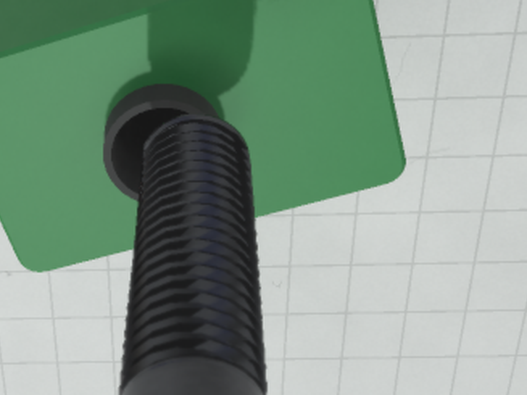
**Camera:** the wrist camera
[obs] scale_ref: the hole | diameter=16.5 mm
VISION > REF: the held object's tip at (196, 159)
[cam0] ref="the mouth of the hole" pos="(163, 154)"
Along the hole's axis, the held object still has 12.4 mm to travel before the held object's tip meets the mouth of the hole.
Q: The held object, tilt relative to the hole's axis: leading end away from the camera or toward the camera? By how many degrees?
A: Toward, 1 deg
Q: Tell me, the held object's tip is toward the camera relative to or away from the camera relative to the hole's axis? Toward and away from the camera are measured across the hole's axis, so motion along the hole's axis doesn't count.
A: Toward
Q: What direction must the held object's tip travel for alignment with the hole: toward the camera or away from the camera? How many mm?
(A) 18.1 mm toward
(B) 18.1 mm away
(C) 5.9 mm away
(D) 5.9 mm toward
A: C
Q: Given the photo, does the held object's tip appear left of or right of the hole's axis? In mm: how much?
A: Right, 4.8 mm
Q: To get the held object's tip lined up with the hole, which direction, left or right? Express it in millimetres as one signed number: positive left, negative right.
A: +4.8
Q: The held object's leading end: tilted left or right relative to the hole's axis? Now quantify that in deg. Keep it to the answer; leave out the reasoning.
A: Right, 2 deg
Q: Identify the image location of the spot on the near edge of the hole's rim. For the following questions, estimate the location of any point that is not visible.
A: (160, 107)
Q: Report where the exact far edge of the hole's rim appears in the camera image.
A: (166, 199)
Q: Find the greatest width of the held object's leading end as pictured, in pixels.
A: 101 px
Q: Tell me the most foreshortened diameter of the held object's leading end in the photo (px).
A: 86 px
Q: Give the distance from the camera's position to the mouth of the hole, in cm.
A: 16.9 cm
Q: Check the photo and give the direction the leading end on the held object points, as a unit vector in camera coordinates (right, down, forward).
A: [0.07, -0.58, 0.81]
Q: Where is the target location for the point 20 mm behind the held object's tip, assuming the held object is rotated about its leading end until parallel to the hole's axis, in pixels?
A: (201, 237)
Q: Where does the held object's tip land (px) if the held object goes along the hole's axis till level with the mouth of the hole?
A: (193, 119)
